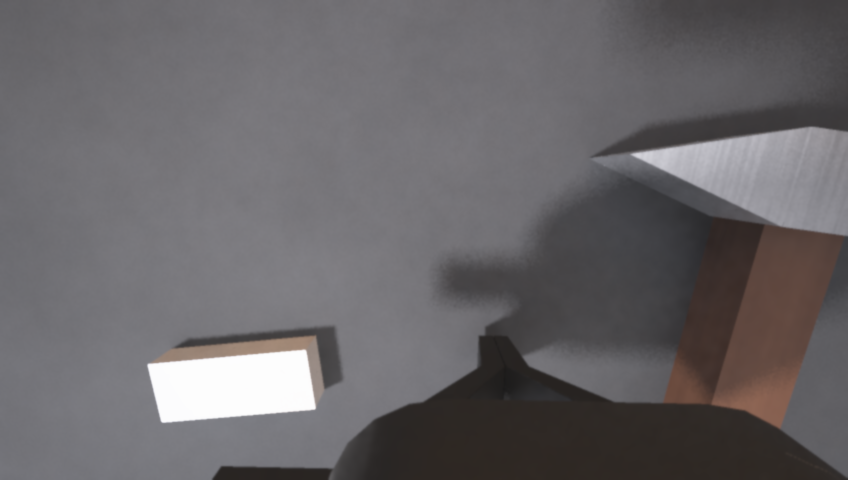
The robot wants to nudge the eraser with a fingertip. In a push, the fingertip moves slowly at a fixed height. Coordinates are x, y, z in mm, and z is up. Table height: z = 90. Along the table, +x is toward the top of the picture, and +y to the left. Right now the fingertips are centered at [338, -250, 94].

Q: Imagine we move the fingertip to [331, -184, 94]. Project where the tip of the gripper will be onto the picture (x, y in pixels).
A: [302, 369]

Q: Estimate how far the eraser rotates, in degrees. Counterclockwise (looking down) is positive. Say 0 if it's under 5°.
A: 0

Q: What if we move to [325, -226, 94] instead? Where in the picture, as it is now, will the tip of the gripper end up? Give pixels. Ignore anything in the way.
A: [422, 386]

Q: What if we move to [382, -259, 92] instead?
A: [524, 223]
